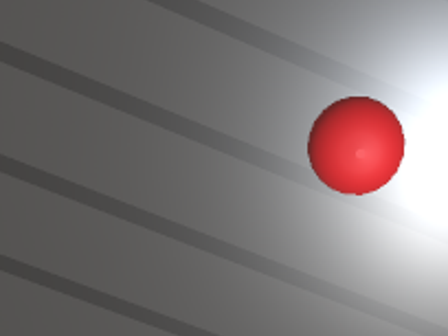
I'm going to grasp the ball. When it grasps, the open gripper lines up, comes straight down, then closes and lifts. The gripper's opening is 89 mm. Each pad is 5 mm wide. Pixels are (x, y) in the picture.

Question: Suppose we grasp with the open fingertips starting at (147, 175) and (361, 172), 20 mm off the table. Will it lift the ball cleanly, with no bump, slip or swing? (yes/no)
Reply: no
